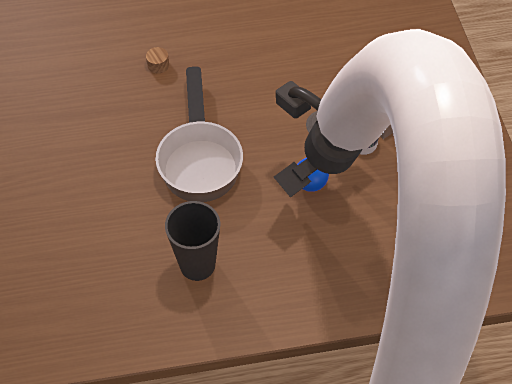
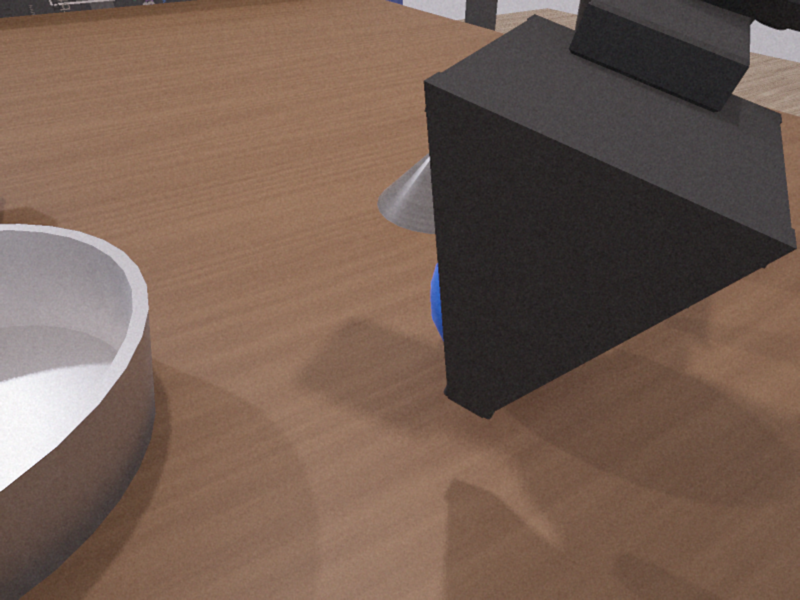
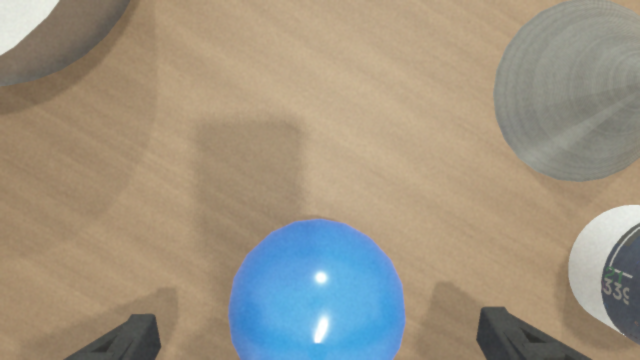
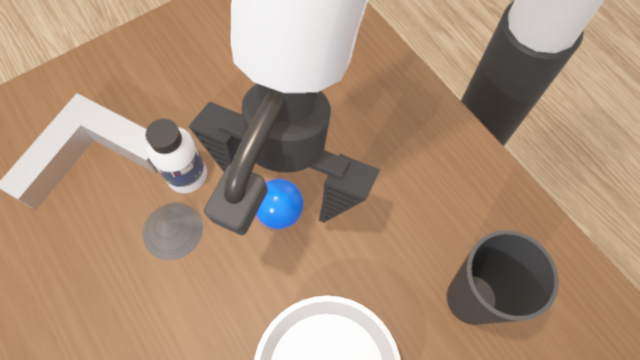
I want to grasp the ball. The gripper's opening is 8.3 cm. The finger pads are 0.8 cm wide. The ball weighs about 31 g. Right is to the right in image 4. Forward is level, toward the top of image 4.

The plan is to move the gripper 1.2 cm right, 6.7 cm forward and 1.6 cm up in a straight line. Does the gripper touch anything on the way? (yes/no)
no
